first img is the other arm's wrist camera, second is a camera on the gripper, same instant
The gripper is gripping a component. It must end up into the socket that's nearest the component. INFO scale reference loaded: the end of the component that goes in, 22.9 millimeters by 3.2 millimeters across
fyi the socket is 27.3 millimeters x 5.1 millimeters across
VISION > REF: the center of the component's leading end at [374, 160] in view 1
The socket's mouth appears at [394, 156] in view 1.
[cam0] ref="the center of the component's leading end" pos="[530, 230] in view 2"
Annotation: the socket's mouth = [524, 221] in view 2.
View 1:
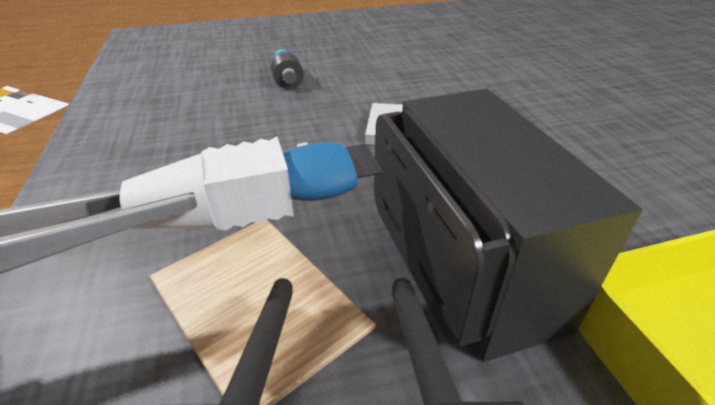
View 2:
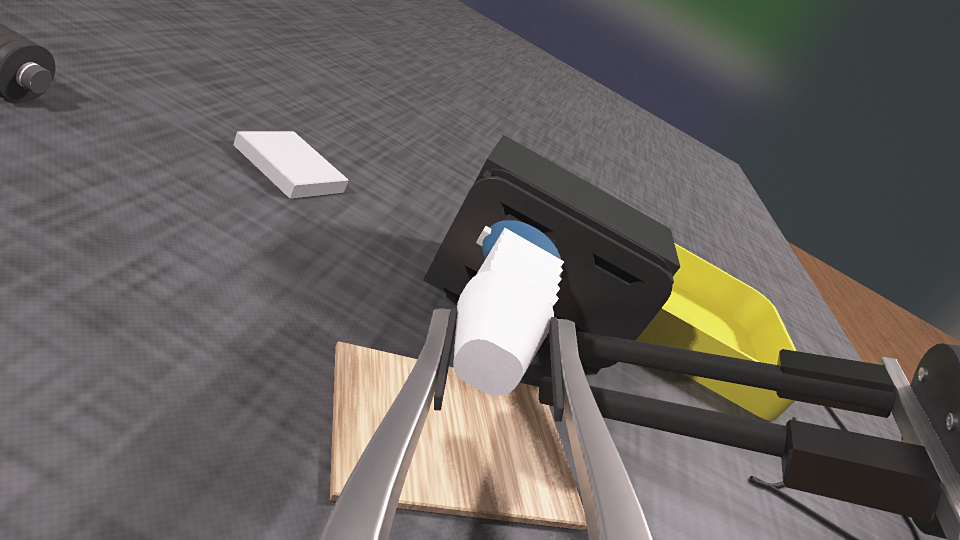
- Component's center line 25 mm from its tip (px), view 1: [317, 170]
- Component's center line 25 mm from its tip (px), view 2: [522, 254]
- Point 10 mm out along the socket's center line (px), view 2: [521, 230]
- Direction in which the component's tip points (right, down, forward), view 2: [0.18, -0.43, 0.89]
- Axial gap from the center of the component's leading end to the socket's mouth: 10.9 mm
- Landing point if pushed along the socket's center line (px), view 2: [533, 220]
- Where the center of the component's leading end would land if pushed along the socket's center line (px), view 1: [397, 155]

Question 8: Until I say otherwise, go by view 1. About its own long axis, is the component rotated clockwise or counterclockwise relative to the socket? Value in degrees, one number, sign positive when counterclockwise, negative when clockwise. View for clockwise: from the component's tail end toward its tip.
-1

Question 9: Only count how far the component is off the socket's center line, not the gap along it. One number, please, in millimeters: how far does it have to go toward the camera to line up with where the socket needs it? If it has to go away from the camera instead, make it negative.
-3.8 mm
